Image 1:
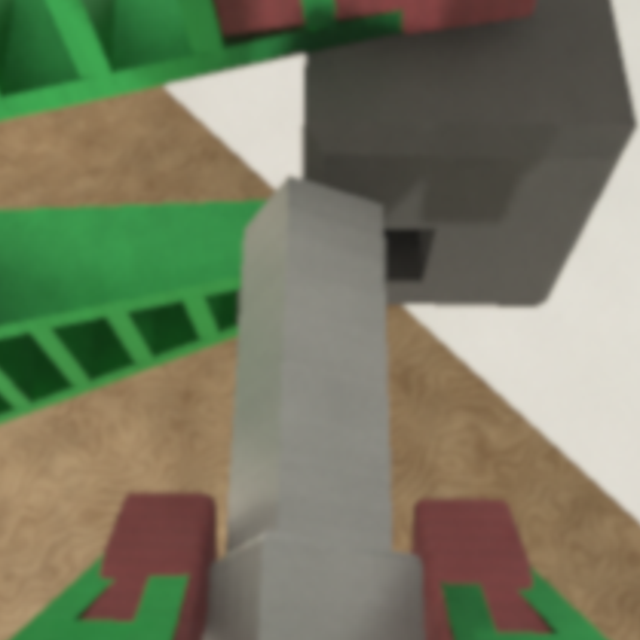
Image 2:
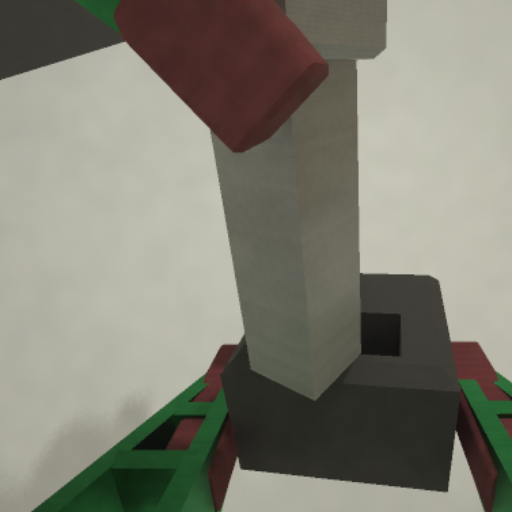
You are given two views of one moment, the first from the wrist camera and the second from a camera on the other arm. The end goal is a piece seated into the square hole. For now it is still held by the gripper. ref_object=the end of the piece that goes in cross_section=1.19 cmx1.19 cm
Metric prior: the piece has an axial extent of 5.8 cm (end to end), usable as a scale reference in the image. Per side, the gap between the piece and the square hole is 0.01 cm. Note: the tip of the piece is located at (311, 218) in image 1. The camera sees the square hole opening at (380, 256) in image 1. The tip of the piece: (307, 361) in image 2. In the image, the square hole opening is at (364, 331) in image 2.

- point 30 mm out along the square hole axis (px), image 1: (386, 486)
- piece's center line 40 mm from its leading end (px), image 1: (306, 558)
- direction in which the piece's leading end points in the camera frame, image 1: [0.04, -0.88, 0.47]
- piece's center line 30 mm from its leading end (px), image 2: (288, 159)
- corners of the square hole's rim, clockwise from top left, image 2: (334, 311), (400, 314), (401, 356), (322, 352)
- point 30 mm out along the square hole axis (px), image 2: (362, 147)
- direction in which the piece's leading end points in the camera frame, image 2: [0.05, 0.90, 0.44]
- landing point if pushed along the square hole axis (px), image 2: (307, 362)
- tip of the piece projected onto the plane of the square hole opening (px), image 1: (311, 216)
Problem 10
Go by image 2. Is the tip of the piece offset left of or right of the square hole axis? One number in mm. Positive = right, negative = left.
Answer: -9.4
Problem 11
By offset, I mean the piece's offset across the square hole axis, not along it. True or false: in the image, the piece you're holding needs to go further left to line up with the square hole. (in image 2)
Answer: False
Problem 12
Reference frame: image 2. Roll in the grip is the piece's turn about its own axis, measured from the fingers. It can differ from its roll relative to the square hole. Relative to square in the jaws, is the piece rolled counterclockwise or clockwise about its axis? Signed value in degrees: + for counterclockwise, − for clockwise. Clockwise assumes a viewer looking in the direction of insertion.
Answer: -28
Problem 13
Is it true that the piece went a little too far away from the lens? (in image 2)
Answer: No
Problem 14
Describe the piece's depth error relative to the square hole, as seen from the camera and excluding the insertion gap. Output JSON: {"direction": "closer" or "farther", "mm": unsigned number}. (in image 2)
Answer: {"direction": "closer", "mm": 7.3}
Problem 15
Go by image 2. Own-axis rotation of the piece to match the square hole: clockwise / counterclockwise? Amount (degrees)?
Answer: counterclockwise, 26°
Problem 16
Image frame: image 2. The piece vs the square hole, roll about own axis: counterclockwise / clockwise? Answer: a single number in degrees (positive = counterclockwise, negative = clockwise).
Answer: -26
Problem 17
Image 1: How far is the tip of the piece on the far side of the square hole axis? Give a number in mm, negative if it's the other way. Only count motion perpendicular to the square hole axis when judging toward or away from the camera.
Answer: -8.6
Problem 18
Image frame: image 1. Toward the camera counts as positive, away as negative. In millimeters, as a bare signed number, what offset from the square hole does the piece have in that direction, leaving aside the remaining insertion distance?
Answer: 8.6
